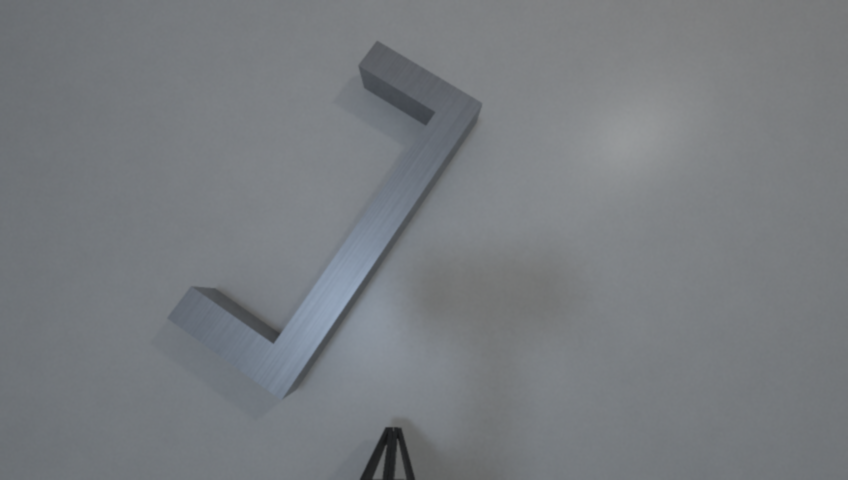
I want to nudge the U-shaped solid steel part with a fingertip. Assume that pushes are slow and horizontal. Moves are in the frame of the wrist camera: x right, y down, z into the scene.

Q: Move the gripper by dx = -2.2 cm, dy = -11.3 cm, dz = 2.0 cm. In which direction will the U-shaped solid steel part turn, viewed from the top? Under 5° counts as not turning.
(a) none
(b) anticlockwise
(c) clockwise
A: a
